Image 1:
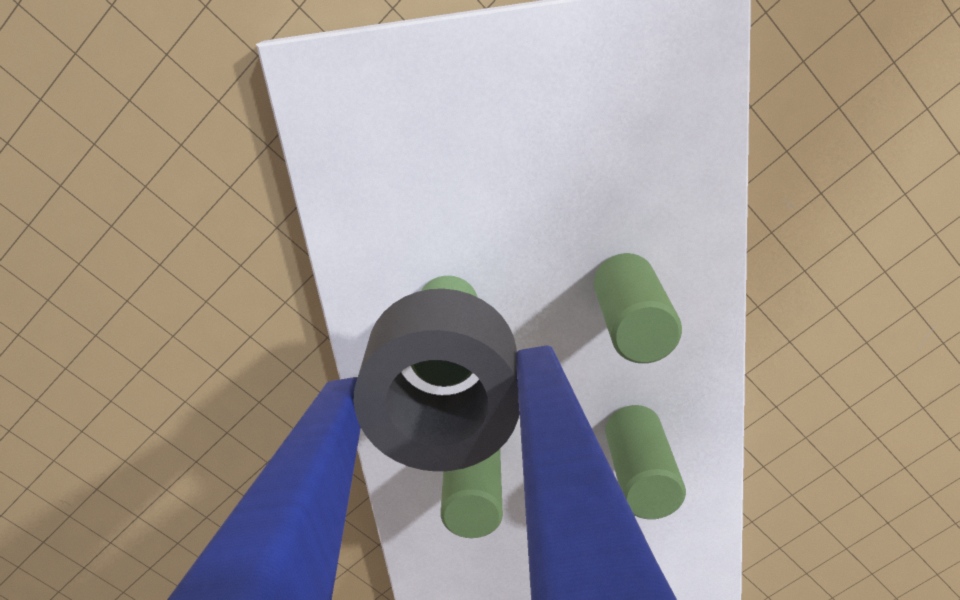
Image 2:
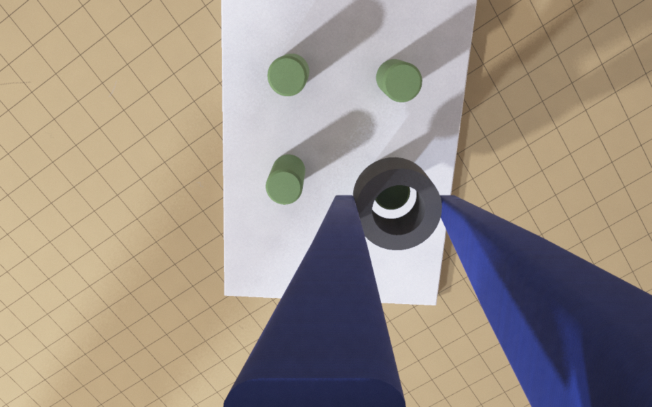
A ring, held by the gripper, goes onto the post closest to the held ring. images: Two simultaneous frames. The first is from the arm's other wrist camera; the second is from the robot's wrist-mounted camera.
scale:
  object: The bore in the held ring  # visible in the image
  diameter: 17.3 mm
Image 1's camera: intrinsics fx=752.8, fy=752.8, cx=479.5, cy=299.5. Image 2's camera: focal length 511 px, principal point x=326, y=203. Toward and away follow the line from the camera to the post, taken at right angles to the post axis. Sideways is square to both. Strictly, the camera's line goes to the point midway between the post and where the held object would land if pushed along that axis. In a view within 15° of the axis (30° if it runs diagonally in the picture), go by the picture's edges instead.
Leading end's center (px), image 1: x=442, y=355
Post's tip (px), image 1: x=443, y=359
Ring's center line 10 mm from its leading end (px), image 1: x=439, y=383
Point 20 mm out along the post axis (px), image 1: x=437, y=419
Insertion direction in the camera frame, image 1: [0.00, -0.43, 0.91]
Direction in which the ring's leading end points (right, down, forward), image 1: [0.00, -0.43, 0.90]
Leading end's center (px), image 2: x=392, y=195
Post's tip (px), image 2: x=392, y=193
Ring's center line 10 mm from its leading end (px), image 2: x=395, y=204
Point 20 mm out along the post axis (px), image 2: x=399, y=211
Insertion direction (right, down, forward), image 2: [0.00, -0.31, 0.95]
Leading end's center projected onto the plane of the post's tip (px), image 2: x=392, y=195
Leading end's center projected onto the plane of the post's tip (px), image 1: x=442, y=355
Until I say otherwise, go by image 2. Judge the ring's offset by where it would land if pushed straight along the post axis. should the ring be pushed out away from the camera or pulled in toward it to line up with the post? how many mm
pulled in toward the camera, 0.8 mm
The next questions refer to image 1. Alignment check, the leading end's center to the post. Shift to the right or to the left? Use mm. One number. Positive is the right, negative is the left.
+0.3
